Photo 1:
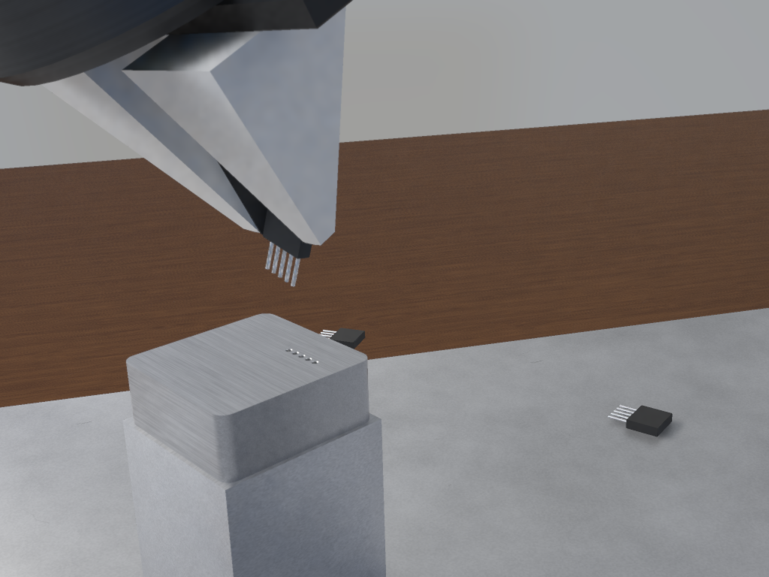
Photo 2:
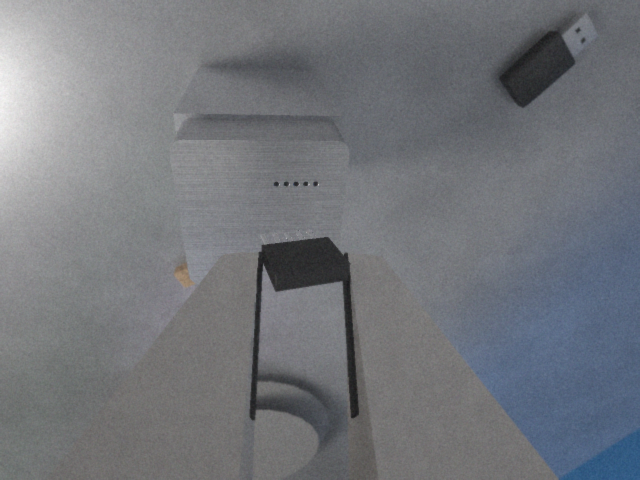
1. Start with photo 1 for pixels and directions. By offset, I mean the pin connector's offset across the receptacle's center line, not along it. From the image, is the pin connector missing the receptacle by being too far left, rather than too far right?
Yes
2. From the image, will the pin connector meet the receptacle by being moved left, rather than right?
No
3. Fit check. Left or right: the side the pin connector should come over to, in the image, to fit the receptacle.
Right
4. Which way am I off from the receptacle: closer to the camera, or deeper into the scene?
Deeper into the scene.
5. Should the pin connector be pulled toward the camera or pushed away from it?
pulled
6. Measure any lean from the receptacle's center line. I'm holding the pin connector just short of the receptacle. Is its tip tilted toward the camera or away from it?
Away from the camera.
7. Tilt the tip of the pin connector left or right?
Right
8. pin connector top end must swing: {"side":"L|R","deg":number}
{"side":"L","deg":13}
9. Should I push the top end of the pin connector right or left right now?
Left
